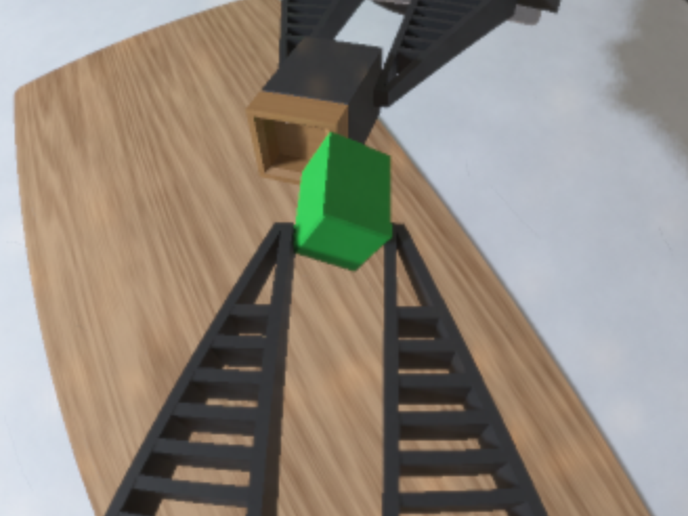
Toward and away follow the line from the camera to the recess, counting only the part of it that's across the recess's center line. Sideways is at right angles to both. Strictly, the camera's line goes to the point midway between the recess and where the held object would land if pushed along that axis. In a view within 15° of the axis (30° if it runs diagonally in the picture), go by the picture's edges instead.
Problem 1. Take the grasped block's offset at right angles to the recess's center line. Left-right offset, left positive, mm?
-11.0 mm
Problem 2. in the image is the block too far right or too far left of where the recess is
too far right
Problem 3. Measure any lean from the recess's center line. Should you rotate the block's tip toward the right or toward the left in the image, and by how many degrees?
Toward the right, 16°
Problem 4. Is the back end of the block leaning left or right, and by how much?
Right, 16°
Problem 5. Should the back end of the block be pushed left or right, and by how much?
Left, 16°
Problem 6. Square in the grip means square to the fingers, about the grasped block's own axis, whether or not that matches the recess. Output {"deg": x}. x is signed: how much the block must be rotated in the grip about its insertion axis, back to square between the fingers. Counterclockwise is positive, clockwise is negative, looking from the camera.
{"deg": 30}
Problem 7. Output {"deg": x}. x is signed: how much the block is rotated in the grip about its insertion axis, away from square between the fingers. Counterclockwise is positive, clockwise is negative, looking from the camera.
{"deg": -30}
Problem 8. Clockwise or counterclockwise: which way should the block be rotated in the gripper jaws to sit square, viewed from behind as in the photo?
Counterclockwise
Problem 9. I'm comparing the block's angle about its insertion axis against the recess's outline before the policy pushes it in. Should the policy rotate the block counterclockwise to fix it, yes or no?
Yes.
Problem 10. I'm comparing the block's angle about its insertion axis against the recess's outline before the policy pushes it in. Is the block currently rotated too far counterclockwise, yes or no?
No.
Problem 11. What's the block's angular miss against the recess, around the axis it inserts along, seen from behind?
30 degrees clockwise
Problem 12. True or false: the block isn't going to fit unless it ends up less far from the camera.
False
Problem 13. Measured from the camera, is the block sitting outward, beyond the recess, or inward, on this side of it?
Inward
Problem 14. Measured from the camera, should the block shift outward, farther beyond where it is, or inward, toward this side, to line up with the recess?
Outward
